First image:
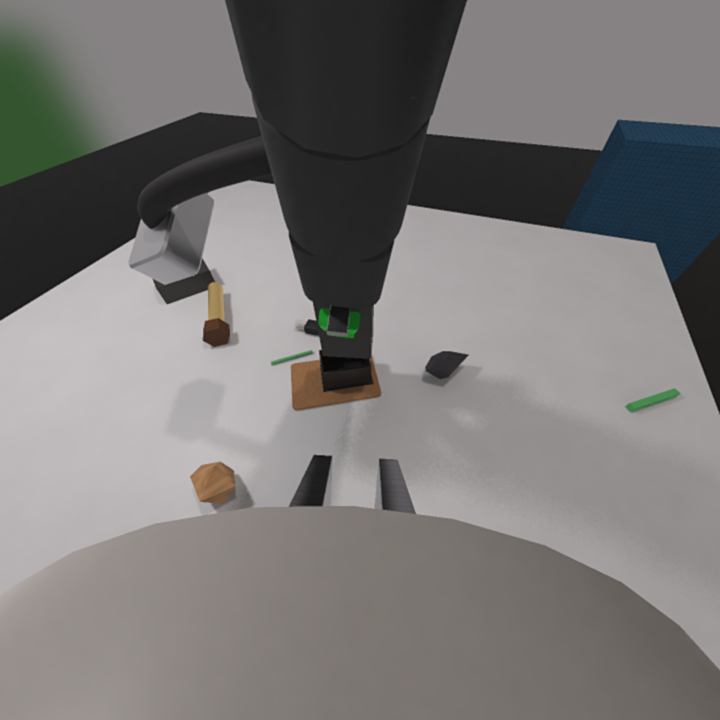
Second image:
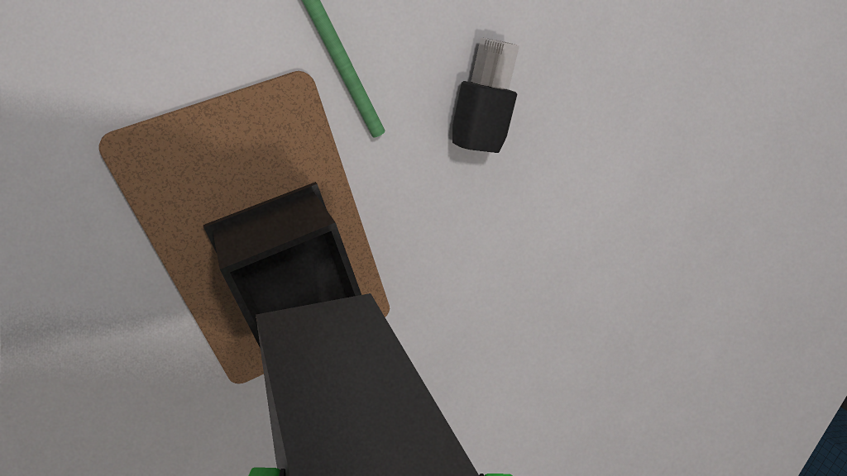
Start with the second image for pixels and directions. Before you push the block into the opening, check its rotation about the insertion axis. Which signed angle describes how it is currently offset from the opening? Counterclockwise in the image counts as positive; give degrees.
-15°
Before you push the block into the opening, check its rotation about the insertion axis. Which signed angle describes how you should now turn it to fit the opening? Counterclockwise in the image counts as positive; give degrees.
+15°
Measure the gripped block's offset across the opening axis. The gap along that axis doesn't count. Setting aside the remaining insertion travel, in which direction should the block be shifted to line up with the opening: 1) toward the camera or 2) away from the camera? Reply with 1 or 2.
1
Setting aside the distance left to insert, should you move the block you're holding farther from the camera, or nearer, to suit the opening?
Nearer
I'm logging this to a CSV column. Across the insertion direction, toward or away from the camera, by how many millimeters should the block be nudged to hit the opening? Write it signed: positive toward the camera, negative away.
5.1
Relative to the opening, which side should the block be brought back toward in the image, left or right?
Right
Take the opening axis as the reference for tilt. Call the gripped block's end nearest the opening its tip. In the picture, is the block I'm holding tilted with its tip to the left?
No
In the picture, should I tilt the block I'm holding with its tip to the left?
Yes
